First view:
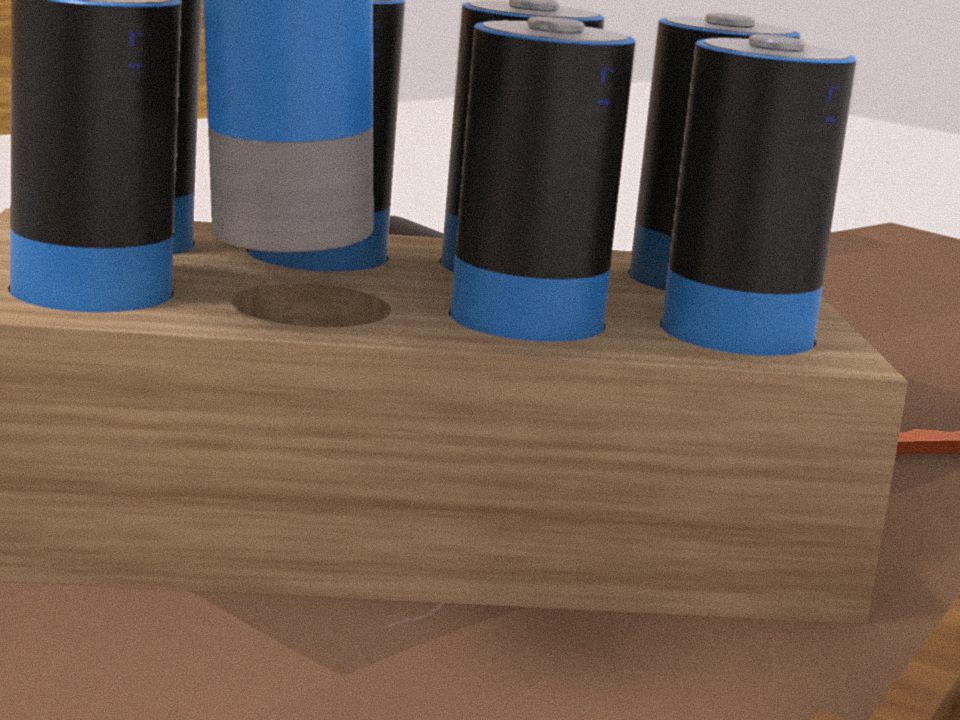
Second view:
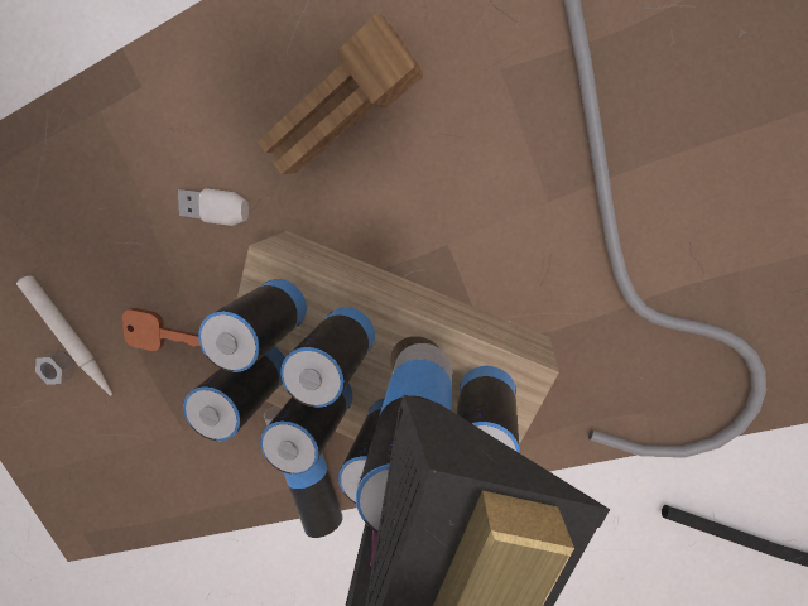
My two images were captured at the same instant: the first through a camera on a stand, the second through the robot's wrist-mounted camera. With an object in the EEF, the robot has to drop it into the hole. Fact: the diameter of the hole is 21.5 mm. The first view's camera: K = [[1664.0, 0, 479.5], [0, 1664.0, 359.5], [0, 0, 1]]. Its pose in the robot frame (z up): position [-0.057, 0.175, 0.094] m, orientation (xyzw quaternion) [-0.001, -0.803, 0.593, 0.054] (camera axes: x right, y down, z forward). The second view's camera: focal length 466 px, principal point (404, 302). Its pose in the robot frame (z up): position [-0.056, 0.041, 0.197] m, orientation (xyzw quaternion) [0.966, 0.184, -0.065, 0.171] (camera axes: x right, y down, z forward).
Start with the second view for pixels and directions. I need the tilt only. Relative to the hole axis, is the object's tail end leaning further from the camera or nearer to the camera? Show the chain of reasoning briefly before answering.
Tip at (423, 369)
20 mm back along its center line: (419, 396)
If it were straight, that would be at (414, 396)
The difference has a component of 2.3 px nearer to the camera
At about 2.69 px/mm, that's 2.3 / 2.69 = 0.9 mm
Its tail end leans asin(0.9 / 20) = 3° that way, so its tip points further from the camera
Answer: nearer
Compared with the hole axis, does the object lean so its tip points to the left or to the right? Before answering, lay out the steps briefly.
Tip at (423, 369)
20 mm back along its center line: (419, 396)
If it were straight, that would be at (414, 396)
The difference has a component of 4.5 px to the right
At about 3.1 px/mm, that's 4.5 / 3.1 = 1.5 mm
Its tail end leans asin(1.5 / 20) = 4° that way, so its tip points to the left
Answer: left
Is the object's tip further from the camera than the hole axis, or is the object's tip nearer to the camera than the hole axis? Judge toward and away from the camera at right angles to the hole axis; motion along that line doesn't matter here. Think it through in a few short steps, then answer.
The second view: tip at (423, 369), hole at (417, 361)
The first view: tip at (292, 231), hole at (311, 304)
Let g be the gap along the axis, d the offset away from the second view's camera, and s the offset to the right in the second view
s ≈ 3.1 mm
In the second view it looks 1.8 mm out along the axis: 0.45 g + 0.89 d - 0.02 s = 1.8
In the first view it looks 9.4 mm out along the axis: 0.96 g + 0.27 d - 0.01 s = 9.4
Solving: g = 10.8 mm, d = -3.4 mm
Answer: nearer
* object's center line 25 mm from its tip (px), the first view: (289, 39)
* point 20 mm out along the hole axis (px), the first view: (320, 157)
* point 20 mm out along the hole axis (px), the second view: (408, 386)
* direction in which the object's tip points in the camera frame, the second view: [0.11, -0.29, 0.95]
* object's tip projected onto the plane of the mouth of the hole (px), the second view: (427, 357)
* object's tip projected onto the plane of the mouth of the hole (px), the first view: (288, 309)
